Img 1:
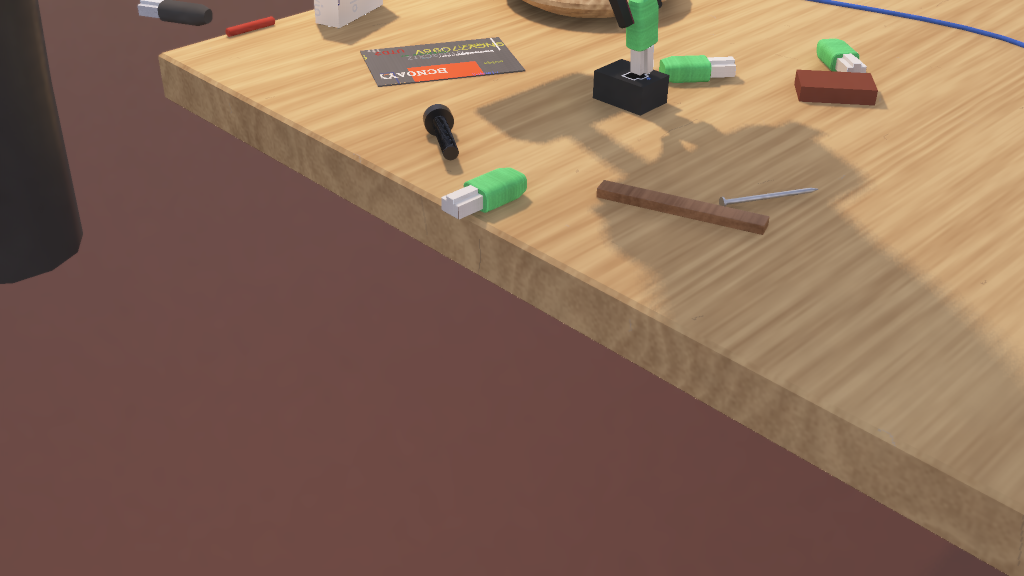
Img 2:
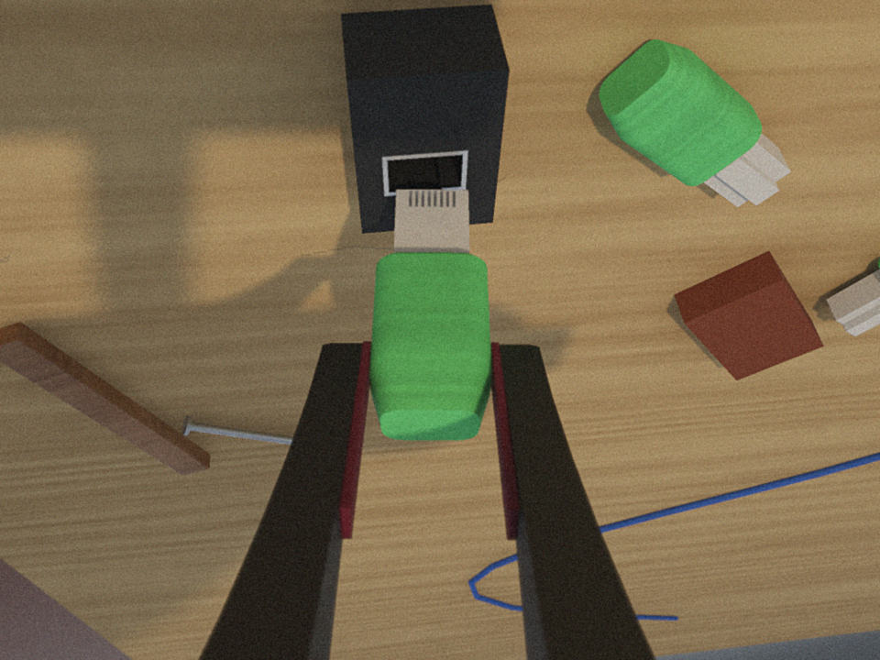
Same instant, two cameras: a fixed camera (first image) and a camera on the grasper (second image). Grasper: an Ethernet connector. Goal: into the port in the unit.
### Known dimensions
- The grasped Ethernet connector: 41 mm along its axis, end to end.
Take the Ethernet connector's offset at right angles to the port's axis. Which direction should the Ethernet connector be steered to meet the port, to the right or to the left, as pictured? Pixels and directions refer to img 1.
It should be steered to the left.
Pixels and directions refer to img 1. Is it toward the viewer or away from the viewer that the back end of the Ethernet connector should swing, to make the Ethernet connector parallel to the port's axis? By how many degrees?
6° away
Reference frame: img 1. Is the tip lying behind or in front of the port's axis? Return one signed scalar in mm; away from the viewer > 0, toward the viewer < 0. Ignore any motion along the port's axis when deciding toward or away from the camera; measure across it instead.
-1
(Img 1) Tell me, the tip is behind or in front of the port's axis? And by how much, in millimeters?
1 mm in front
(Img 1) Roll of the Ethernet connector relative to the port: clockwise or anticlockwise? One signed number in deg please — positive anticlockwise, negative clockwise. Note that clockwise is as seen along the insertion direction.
0
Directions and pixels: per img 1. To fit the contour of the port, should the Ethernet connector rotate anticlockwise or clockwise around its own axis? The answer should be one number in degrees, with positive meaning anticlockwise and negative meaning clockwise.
0
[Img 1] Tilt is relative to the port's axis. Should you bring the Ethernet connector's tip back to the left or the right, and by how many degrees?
The left, 4°
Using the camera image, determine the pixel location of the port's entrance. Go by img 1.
[635, 74]
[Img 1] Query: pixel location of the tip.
[641, 69]
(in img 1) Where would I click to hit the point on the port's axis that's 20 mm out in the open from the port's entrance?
[638, 38]
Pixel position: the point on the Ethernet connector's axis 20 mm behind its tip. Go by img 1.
[642, 35]
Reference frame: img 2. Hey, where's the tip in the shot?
[432, 202]
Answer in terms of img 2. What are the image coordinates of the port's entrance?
[425, 173]
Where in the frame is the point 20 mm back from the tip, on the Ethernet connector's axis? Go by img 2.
[431, 300]
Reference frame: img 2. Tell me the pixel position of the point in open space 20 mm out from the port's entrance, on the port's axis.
[440, 268]
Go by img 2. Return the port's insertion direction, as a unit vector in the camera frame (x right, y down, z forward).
[-0.12, -0.83, 0.55]
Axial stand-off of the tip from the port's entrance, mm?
3 mm
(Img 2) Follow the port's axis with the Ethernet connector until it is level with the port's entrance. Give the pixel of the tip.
[429, 188]
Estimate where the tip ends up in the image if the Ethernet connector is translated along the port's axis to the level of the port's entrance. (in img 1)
[641, 75]
